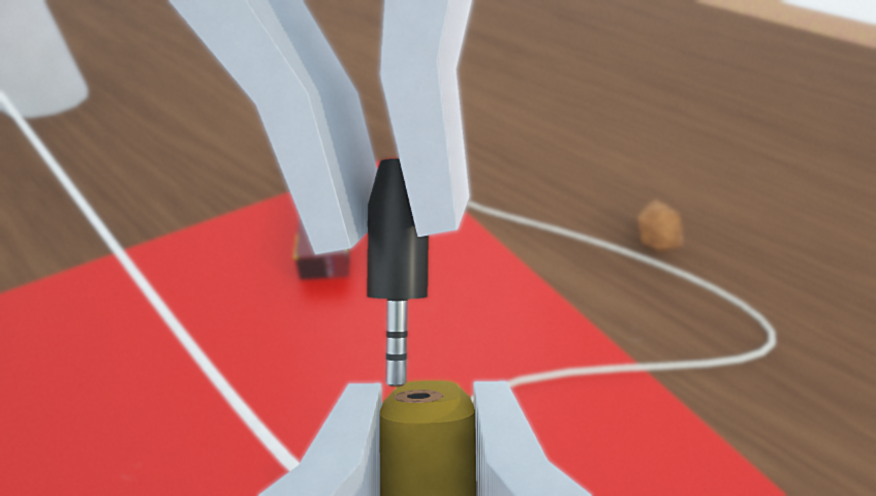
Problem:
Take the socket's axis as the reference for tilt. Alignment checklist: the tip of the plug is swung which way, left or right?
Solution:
left

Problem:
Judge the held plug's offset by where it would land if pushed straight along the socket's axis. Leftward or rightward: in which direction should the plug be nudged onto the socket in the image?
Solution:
Rightward

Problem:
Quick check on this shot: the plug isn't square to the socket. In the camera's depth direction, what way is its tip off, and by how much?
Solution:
Away from the camera, 1.9°
